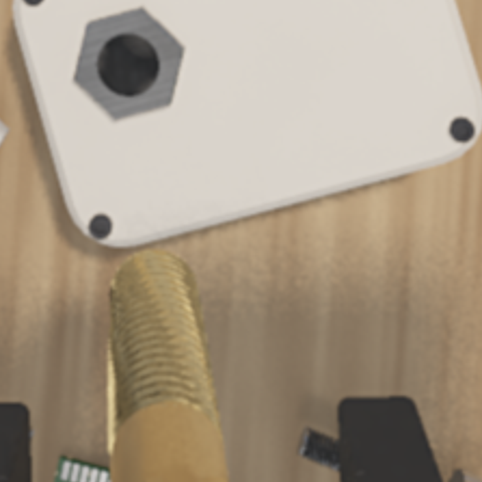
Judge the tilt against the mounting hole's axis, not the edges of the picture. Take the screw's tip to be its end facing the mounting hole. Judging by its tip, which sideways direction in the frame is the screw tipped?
Left
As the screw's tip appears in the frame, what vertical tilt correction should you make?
Tip tilted down
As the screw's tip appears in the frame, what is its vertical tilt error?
Tip tilted up
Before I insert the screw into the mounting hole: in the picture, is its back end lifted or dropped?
Dropped
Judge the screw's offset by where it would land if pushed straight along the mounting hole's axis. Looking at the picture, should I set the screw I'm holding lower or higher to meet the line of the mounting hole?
higher
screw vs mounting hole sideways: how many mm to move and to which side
12.6 mm, left
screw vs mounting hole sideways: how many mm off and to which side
12.6 mm, right
